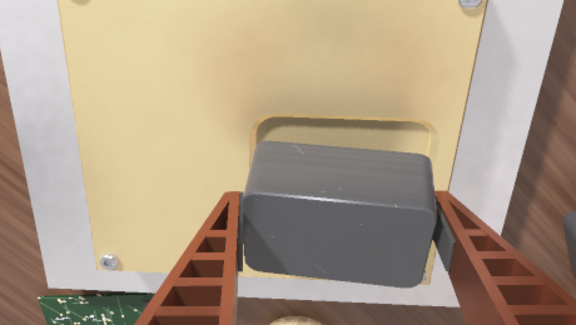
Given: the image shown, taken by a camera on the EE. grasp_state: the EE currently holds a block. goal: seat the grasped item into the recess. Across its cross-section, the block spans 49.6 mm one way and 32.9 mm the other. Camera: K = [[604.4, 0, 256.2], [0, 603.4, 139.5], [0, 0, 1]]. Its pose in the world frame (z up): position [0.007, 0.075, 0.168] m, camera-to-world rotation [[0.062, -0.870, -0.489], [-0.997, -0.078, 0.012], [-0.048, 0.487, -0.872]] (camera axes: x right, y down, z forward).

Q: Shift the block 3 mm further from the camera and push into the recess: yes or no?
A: No. Swing the block's tail end 8° to the right and 10° nearer to the camera, pivoting on its leading end. Then make that move, and push it straight in.
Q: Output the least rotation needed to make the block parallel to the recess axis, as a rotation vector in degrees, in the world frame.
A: [5, 12, 0]
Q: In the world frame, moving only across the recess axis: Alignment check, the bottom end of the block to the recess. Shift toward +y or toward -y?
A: -y
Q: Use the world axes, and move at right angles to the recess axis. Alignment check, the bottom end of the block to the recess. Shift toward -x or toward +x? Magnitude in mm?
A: 3 mm -x
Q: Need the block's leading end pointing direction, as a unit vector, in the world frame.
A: [0.20, -0.09, -0.97]
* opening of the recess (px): [340, 173]
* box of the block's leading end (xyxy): [255, 139, 432, 232]
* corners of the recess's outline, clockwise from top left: [256, 118], [435, 125], [417, 224], [254, 217]
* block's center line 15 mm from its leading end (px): [335, 226]
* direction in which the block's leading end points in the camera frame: [0.15, -0.64, 0.75]
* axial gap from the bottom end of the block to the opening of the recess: 13 mm
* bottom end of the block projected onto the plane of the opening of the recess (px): [335, 165]
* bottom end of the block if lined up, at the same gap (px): [343, 196]
